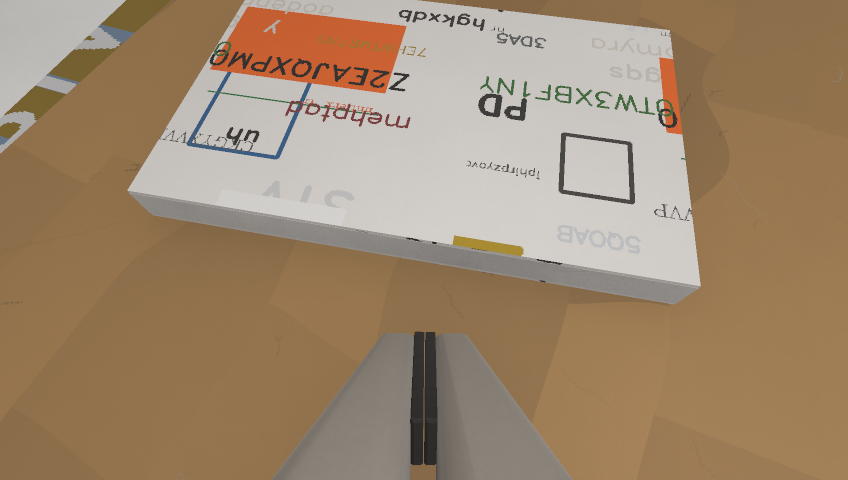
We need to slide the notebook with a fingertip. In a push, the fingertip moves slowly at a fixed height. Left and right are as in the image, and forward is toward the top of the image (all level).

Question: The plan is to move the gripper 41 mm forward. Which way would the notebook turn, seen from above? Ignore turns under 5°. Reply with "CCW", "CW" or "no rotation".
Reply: no rotation
